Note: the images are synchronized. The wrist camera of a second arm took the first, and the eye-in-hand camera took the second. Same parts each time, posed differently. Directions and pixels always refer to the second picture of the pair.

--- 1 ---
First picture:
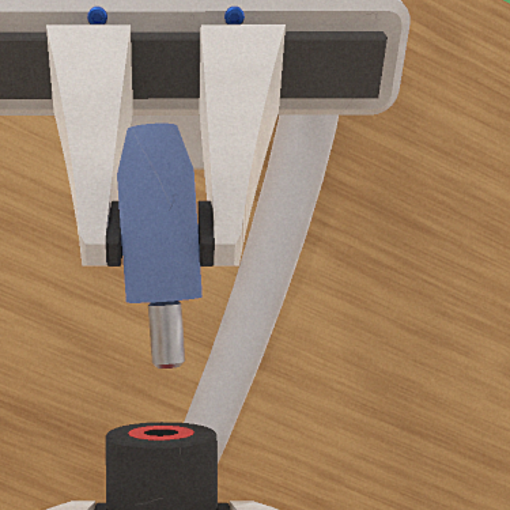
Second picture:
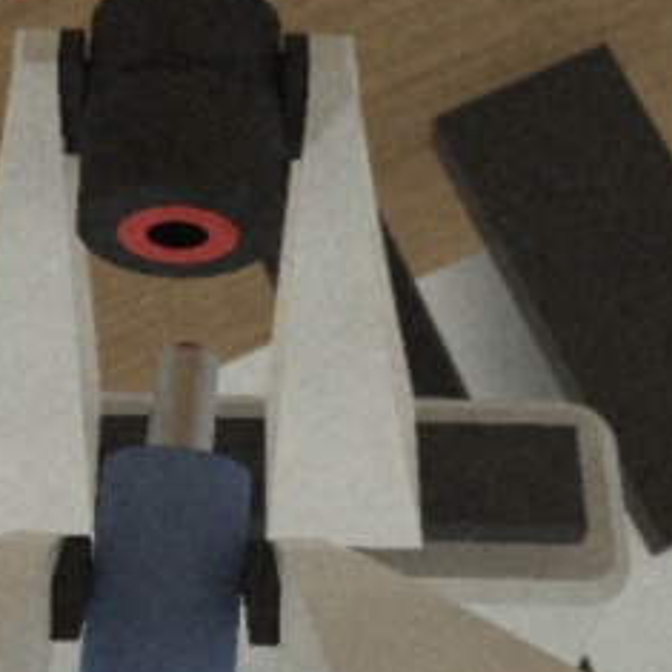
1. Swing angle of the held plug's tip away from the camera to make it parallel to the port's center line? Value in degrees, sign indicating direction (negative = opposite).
0
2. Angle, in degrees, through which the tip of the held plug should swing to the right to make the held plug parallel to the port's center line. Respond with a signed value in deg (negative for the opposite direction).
-3
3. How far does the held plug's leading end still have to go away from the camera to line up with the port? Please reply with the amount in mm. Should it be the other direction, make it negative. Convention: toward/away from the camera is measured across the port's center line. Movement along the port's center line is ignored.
-0.7

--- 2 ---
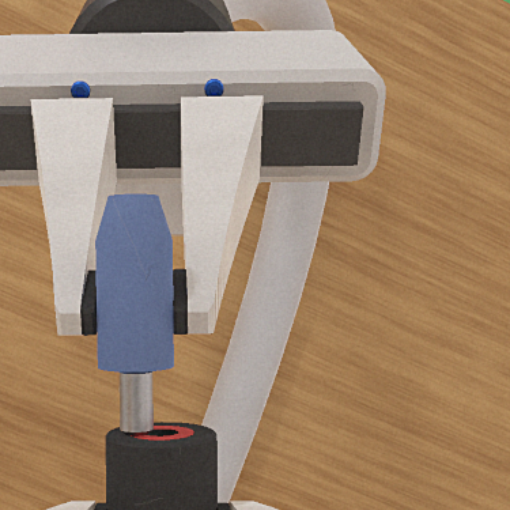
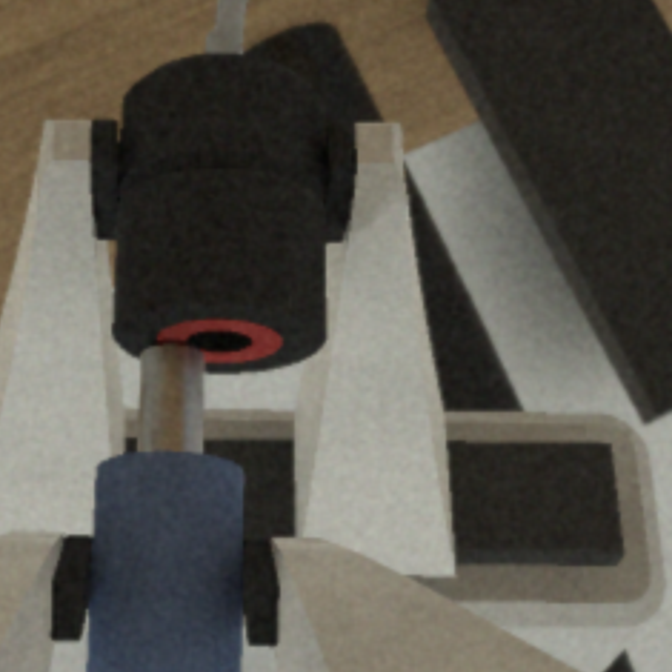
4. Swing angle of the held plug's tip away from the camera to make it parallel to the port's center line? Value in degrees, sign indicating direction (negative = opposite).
0
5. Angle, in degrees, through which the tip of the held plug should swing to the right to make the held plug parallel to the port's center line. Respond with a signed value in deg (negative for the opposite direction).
0
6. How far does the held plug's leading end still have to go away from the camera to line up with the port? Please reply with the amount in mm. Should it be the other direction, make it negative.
-1.2

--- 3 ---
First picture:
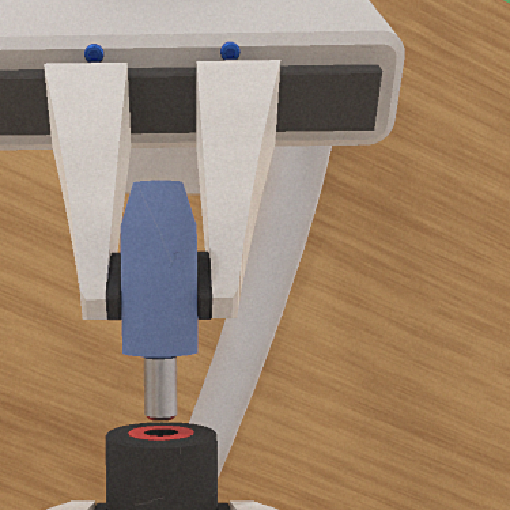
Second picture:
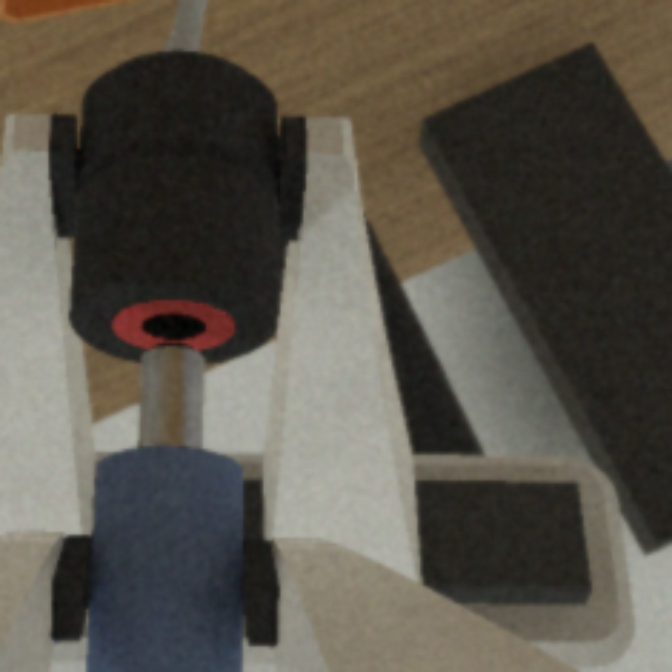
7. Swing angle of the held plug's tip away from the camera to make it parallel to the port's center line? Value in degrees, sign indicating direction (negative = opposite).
0
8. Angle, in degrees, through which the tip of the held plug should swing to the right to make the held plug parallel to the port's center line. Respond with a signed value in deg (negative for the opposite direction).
0
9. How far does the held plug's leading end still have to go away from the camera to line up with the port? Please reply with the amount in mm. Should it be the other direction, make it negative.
0.0

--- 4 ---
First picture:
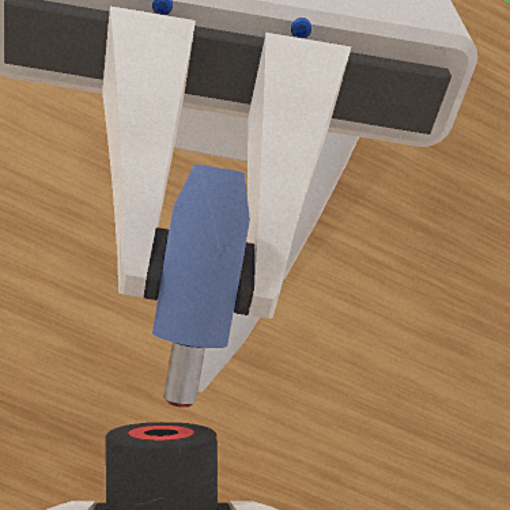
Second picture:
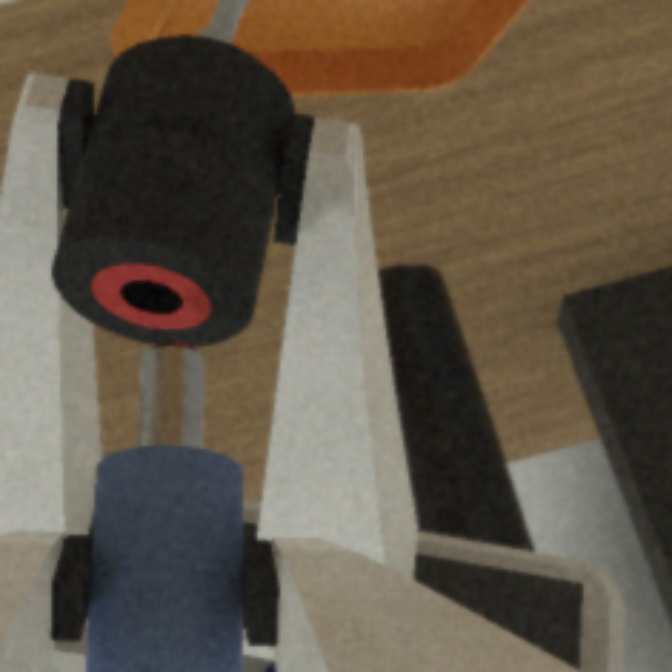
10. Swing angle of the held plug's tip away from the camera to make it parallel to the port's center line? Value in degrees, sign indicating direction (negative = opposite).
3
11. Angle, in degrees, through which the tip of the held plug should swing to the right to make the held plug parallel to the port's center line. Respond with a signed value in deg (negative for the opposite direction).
11

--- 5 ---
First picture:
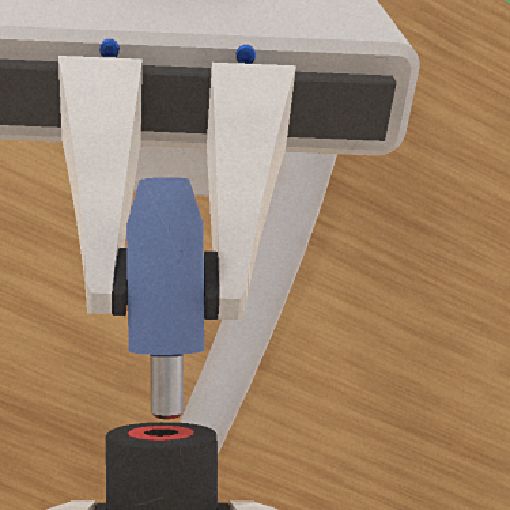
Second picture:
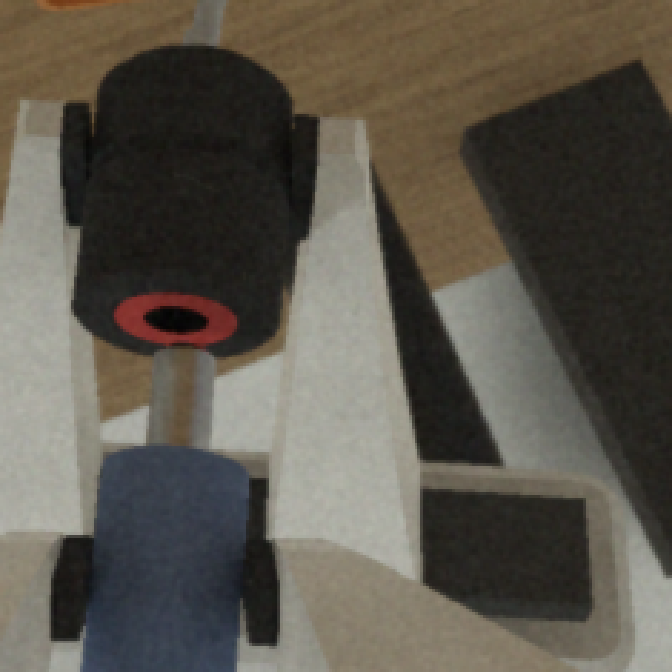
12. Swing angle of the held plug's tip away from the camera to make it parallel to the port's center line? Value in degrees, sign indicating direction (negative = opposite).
0
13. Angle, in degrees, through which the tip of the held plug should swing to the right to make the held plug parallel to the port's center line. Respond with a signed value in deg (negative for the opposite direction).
0
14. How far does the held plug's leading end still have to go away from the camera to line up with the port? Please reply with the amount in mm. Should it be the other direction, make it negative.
-0.4
